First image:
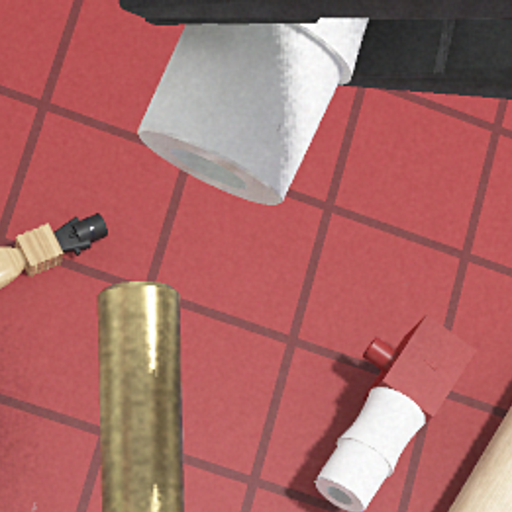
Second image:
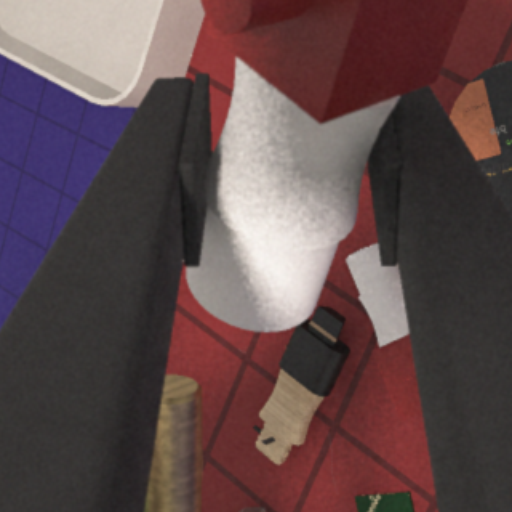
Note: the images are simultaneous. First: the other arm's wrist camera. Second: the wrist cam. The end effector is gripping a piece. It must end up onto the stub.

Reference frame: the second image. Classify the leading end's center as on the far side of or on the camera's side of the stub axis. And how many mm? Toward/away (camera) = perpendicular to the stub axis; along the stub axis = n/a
camera's side, 1.4 mm

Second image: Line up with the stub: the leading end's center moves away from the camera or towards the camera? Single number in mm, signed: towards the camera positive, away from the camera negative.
-1.4

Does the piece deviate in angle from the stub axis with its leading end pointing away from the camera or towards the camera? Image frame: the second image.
away

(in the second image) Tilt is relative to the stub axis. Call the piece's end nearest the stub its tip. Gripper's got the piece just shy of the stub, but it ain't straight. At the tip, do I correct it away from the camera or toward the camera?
Toward

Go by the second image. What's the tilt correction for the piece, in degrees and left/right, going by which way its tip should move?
11° right
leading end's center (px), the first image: (209, 169)
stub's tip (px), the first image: (138, 289)
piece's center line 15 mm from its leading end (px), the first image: (268, 41)
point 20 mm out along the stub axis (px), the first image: (134, 100)
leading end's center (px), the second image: (252, 282)
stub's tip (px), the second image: (170, 386)
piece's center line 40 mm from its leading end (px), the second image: (333, 23)
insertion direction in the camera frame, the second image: [-0.02, 0.99, 0.16]
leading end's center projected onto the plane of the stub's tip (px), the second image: (250, 390)
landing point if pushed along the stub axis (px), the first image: (211, 303)

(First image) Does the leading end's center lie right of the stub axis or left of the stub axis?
right

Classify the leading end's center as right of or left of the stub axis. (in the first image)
right

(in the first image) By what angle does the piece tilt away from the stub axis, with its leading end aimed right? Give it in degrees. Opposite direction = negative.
-27

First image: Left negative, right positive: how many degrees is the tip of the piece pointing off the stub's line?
-27°

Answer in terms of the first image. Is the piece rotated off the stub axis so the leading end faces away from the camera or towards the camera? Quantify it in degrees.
away, 7 degrees

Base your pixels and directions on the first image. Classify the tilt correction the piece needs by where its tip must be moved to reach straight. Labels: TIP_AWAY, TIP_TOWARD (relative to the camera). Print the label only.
TIP_TOWARD
